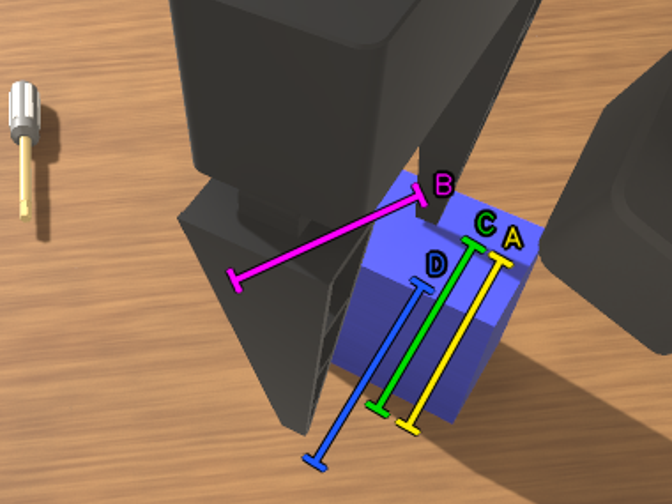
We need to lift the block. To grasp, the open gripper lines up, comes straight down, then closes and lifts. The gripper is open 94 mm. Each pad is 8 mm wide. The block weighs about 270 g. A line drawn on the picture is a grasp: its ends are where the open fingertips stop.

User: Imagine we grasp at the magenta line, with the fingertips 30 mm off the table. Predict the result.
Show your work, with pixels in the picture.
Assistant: Open fingertips: [234, 280] and [419, 195]
Way in: clear.
The fingers overlap it by 42 mm from their tips.
They meet a corner or a slope.
That's too steep for friction to hold.
Answer: It slips out as the fingers close.
